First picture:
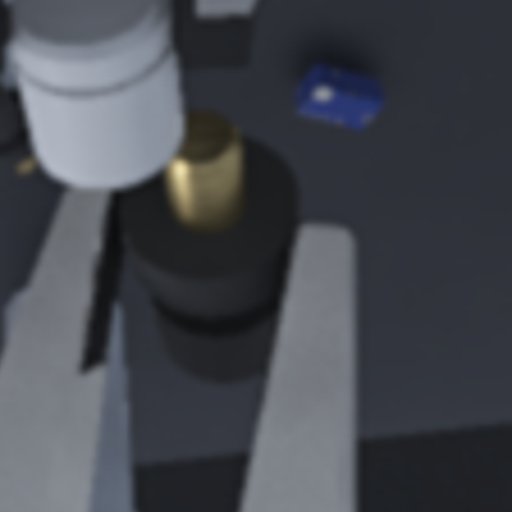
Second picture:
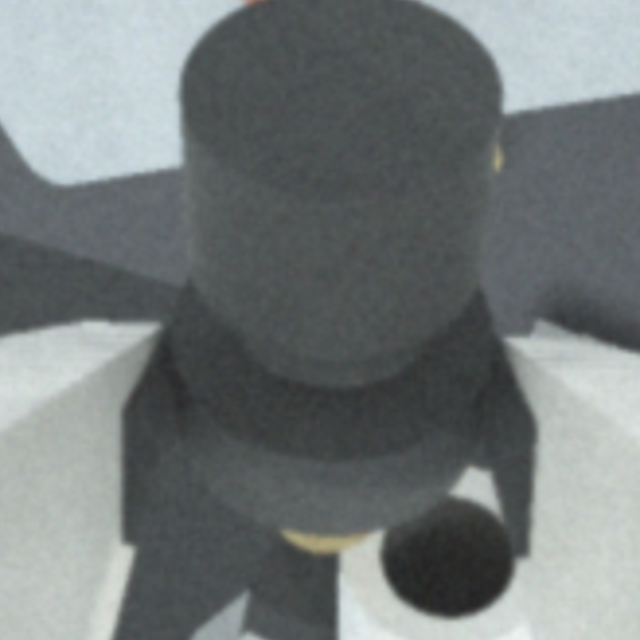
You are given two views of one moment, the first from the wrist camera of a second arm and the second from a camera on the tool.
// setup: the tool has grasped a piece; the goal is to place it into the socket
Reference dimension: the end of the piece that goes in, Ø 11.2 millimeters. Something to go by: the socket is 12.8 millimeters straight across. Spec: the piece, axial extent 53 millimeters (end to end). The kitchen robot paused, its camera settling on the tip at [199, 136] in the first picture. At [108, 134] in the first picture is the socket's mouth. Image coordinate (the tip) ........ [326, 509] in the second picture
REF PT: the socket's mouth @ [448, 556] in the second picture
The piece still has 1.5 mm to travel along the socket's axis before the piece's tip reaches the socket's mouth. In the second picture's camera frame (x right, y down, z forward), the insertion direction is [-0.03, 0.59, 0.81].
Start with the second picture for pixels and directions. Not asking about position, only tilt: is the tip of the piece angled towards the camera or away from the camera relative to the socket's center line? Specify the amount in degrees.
towards, 6.4°
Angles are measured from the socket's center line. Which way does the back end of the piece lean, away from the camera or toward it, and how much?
Away from the camera, 6.4 degrees.
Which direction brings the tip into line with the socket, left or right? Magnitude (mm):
right, 12 mm
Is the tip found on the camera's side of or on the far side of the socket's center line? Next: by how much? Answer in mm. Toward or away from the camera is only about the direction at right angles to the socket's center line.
far side, 3 mm
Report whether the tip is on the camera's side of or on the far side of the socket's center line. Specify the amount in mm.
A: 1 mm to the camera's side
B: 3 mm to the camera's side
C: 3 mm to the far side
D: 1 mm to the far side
C
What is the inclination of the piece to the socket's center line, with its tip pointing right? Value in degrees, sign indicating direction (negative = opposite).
-0.2
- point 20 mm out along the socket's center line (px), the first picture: [124, 227]
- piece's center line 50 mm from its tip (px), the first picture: [223, 315]
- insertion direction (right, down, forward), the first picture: [-0.14, -0.64, -0.75]
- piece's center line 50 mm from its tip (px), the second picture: [340, 115]
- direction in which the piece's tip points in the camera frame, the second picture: [-0.05, 0.68, 0.74]
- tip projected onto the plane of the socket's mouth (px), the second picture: [326, 517]
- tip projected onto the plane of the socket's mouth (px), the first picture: [198, 128]
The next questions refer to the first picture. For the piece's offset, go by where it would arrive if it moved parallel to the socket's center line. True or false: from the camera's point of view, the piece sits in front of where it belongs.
True
